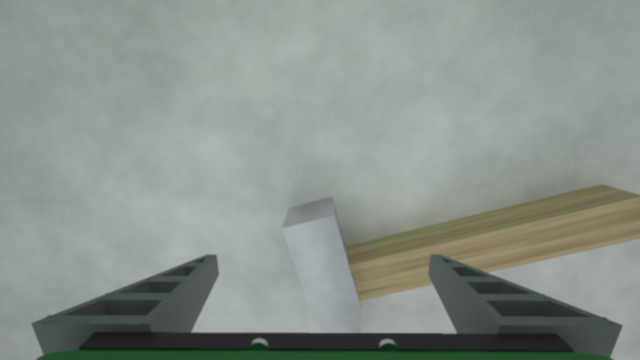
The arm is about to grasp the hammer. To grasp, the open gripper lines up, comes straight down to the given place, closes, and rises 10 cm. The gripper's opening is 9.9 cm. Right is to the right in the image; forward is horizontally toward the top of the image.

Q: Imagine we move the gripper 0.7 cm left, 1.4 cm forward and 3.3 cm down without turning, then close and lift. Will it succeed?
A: No

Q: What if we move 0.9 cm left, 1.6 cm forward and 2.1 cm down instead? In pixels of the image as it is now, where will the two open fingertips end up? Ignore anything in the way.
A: [213, 215] and [399, 215]

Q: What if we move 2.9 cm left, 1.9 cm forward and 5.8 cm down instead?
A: [204, 187] and [354, 187]
